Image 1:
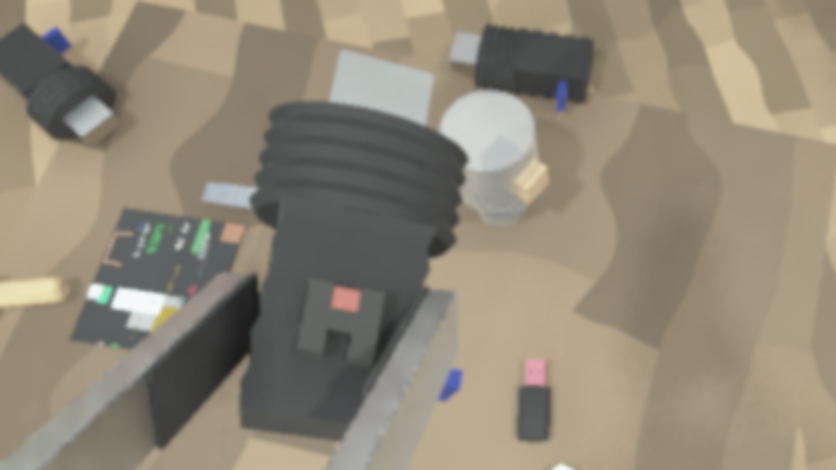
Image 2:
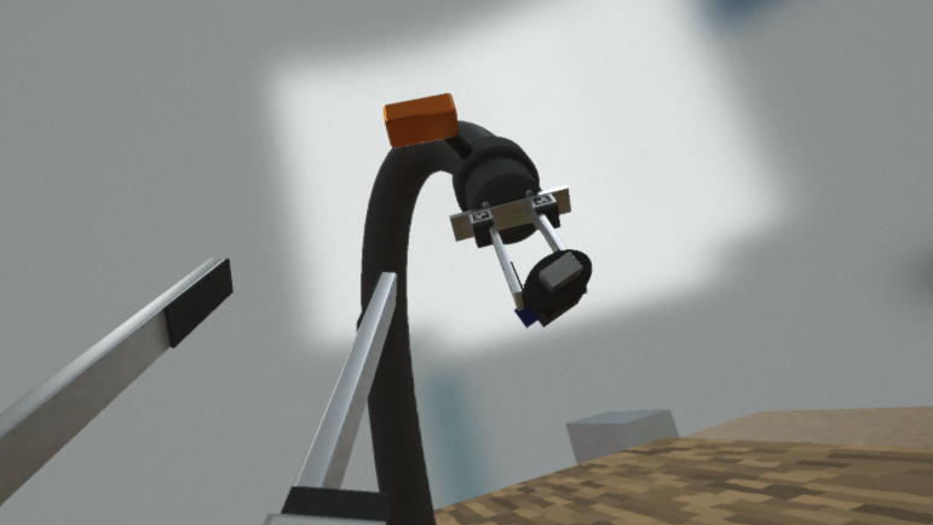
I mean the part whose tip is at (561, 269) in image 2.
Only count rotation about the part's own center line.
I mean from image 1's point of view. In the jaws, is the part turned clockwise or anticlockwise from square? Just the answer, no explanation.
clockwise
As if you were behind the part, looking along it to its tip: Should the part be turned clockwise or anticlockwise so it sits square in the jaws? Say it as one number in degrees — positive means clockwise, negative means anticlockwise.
-21
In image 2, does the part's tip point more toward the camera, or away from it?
toward
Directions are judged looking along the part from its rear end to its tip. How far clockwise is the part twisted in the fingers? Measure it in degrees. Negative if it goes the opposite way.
+21
